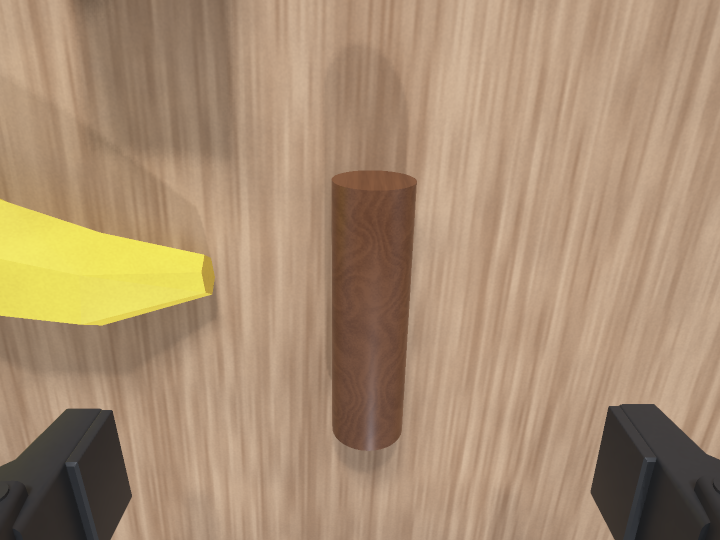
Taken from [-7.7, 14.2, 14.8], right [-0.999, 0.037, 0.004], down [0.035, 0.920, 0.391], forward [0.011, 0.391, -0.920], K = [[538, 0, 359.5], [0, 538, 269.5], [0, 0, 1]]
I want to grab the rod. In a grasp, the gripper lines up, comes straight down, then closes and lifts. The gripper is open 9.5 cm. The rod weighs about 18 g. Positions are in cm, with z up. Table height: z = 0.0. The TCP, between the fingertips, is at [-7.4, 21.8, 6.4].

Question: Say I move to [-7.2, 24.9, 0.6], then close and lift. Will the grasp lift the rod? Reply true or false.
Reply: true

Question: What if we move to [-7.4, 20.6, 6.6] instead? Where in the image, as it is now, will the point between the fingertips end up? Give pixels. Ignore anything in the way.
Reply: [358, 412]

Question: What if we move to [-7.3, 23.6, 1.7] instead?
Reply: [359, 388]
